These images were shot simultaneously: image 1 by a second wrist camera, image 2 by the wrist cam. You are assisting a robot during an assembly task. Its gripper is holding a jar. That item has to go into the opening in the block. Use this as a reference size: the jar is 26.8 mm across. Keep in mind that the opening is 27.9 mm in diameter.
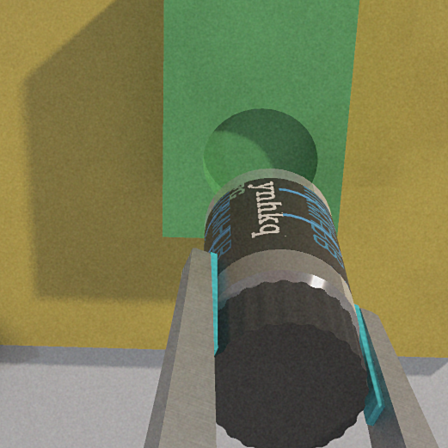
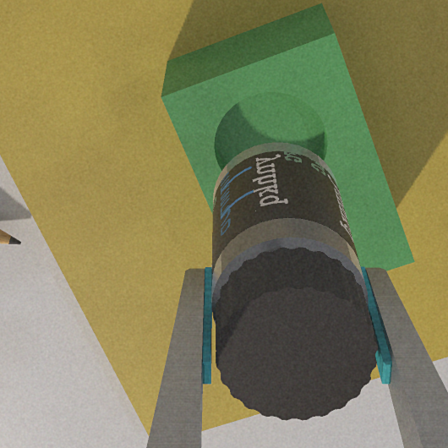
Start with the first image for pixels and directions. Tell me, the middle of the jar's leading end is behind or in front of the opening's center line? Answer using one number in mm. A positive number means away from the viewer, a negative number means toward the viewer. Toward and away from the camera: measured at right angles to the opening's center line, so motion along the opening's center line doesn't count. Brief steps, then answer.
The first image: leading end at (267, 221), opening at (260, 162)
The second image: leading end at (275, 195), opening at (270, 145)
Let g be the gap along the axis, d the offset away from the first image's camera, and s the offset to the right in the first image
s ≈ 0.2 mm
In the first image it looks 12.8 mm out along the axis: 0.41 g + 0.91 d = 12.8
In the second image it looks 10.9 mm out along the axis: 0.4 g - 0.85 d + 0.33 s = 10.9
Solving: g = 29.1 mm, d = 1.0 mm
So: 1.0
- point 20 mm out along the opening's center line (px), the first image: (264, 199)
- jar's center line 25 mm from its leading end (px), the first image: (274, 284)
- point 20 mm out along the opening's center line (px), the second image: (275, 180)
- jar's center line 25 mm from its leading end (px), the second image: (283, 255)
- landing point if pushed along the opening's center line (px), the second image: (268, 142)
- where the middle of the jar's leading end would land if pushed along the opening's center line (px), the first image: (261, 165)

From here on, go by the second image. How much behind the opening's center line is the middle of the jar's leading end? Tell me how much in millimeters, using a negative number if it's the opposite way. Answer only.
-0.8
